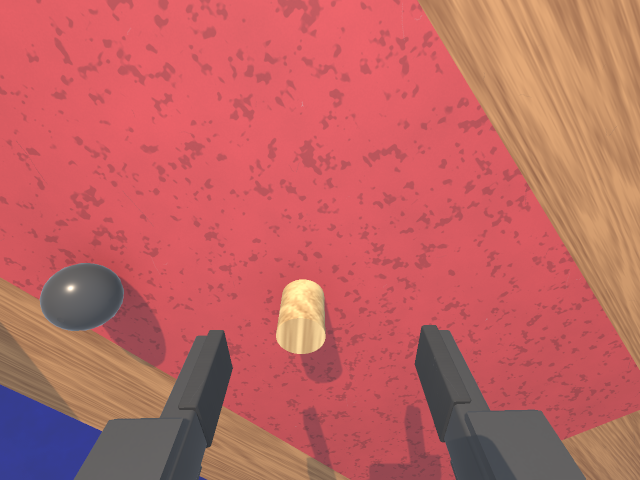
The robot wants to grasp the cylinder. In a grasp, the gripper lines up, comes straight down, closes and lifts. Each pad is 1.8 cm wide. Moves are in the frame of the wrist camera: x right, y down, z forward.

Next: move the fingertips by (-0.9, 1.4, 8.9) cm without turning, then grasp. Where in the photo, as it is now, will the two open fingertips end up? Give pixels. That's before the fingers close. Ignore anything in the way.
(255, 323) and (362, 321)

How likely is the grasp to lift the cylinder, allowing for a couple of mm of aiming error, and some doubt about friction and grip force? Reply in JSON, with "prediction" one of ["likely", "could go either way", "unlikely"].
{"prediction": "could go either way"}

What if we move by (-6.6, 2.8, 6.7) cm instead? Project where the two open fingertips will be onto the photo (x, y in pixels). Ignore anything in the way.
(152, 356) and (272, 353)

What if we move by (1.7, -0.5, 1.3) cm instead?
(276, 327) and (447, 323)

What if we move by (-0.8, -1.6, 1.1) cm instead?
(217, 301) and (390, 297)

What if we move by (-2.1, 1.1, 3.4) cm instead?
(205, 347) and (352, 344)
